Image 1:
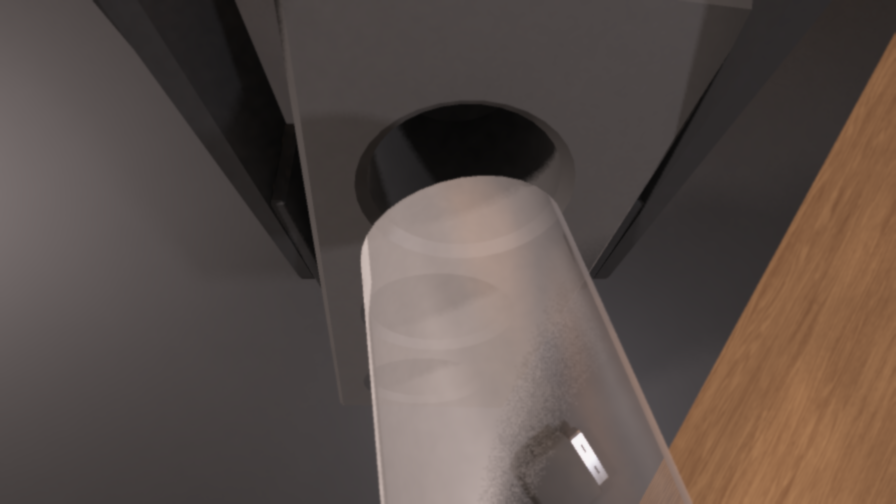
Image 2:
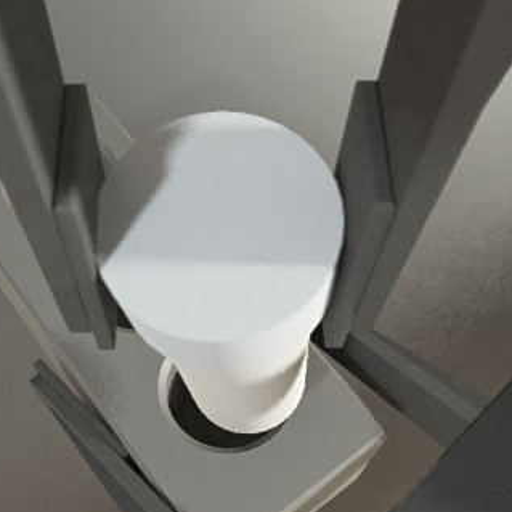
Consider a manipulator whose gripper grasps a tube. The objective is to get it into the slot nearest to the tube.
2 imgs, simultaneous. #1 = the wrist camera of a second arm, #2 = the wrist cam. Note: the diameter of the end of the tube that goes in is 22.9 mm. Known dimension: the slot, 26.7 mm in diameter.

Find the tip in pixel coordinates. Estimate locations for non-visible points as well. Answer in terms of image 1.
(462, 246)

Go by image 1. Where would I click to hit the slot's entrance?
(464, 193)

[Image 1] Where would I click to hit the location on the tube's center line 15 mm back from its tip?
(493, 368)

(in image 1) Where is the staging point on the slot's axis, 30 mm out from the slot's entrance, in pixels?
(478, 412)

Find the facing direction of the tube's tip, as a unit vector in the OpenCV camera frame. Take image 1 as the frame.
[-0.17, -0.77, 0.61]

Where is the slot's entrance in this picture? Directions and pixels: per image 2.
(226, 386)

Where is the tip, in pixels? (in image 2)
(247, 377)

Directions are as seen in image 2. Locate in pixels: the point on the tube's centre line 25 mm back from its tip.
(240, 343)

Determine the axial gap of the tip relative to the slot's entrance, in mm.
12.8

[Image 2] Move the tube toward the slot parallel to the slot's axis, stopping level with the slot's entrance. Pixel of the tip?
(244, 398)

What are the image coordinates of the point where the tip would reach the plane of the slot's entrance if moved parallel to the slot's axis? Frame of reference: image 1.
(458, 168)

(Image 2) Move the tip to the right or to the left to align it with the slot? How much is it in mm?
4.2 mm left

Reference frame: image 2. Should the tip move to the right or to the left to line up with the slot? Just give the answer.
left

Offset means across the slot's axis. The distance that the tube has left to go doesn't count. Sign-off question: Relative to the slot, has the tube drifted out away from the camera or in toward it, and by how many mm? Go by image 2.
In toward the camera, 2.4 mm

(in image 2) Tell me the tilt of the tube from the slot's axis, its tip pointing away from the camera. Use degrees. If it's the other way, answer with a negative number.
+7.9

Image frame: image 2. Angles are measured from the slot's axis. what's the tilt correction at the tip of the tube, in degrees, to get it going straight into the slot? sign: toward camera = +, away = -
+7.9°

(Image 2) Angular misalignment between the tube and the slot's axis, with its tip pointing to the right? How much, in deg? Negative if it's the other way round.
+4.5
